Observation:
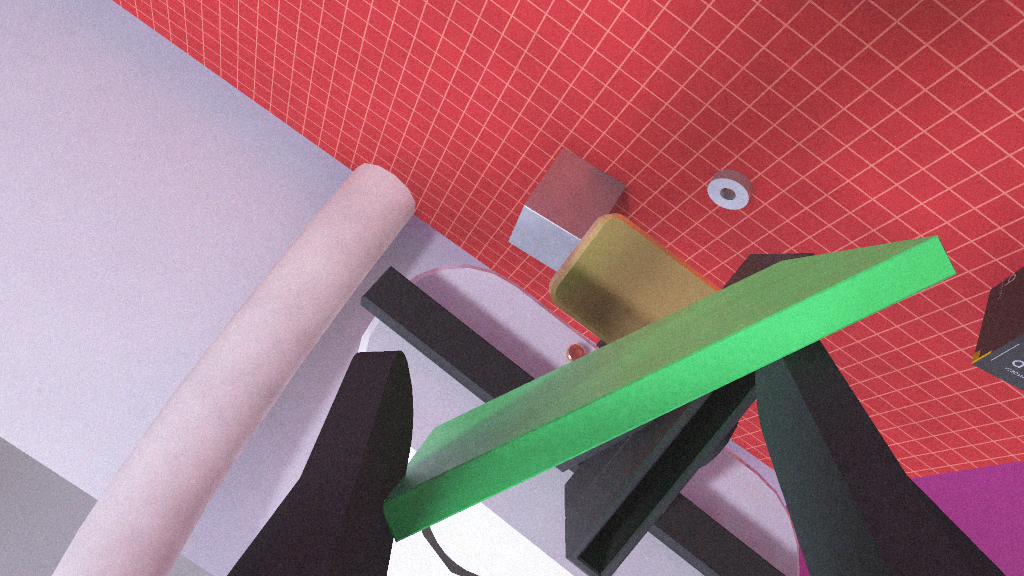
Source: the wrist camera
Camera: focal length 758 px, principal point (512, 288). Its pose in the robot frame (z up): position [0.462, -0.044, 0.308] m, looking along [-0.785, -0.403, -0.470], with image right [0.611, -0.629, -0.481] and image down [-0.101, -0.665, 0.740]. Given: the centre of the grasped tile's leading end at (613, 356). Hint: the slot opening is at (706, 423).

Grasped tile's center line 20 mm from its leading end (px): (630, 366)
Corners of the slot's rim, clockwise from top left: (815, 266), (837, 284), (600, 574), (579, 557)
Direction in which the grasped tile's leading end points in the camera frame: [0.02, 0.02, 1.00]
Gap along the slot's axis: 4.1 mm
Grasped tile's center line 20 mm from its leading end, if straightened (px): (623, 375)
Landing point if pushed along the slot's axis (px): (611, 353)

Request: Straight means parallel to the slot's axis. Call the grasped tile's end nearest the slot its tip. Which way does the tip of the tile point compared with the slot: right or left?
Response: Left

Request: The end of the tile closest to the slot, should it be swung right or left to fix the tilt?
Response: It should be swung right.

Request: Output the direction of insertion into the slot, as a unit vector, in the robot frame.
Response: [-0.74, -0.42, -0.53]

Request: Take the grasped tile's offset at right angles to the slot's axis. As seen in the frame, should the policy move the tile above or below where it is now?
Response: Below

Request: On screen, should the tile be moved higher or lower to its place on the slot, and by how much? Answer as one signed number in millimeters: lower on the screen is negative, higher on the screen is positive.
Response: -11.4 mm

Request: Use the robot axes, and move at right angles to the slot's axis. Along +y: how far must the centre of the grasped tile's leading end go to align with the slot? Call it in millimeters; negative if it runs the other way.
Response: -17.1

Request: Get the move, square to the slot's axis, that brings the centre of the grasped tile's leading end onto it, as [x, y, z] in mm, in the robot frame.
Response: [8.7, -17.1, 1.3]

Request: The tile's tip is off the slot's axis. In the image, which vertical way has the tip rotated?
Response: Down

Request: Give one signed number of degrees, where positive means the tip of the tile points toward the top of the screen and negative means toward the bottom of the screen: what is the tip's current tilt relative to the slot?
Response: -3

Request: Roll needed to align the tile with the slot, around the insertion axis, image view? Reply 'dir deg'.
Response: ccw 26

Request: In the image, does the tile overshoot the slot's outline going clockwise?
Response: Yes.

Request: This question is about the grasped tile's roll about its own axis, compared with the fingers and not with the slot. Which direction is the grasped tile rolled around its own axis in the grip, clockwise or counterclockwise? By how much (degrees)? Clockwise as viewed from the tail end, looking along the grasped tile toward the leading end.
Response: 23° counterclockwise

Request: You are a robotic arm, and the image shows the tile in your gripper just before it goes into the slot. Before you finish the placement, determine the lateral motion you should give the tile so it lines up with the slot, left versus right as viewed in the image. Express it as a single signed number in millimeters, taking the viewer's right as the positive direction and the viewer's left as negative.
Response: +15.4 mm
